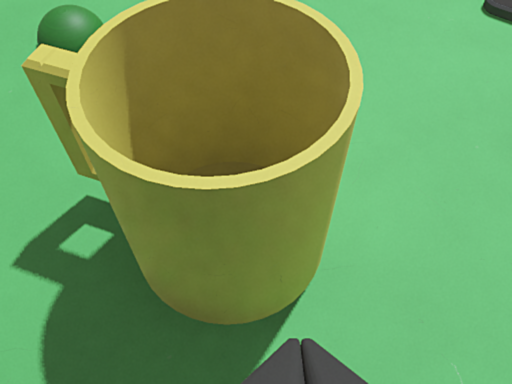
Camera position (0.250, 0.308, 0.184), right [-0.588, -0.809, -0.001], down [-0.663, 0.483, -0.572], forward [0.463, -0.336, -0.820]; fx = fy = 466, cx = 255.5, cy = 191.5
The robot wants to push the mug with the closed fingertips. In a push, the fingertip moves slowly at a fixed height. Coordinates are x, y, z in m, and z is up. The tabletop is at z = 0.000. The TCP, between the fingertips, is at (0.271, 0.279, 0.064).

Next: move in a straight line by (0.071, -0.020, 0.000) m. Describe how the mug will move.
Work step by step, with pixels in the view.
The push goes from (299, 355) to (213, 147).
In the view, it goes mostly up.
The center of mass is at (211, 177). Projected to the push's height, it's at (206, 135).
The push's line passes through the center of mass.
Pushing up, through the center of mass, slides it with almost no turn.
Answer: It slides along with almost no turn.
